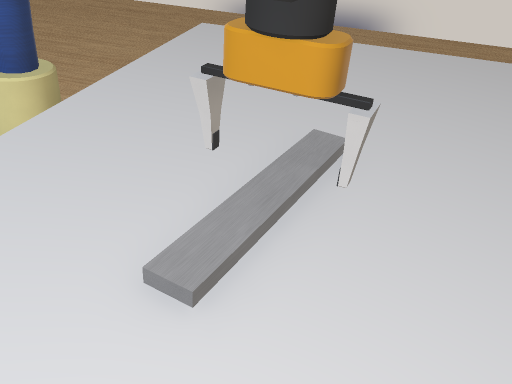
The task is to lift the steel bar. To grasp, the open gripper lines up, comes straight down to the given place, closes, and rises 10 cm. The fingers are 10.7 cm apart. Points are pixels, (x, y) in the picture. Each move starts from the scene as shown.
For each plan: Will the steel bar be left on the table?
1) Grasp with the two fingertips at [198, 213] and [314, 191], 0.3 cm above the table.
Yes.
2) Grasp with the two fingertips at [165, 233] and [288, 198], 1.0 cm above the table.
Yes.
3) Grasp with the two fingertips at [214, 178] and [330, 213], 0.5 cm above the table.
No.
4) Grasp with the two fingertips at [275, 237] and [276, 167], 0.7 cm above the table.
Yes.
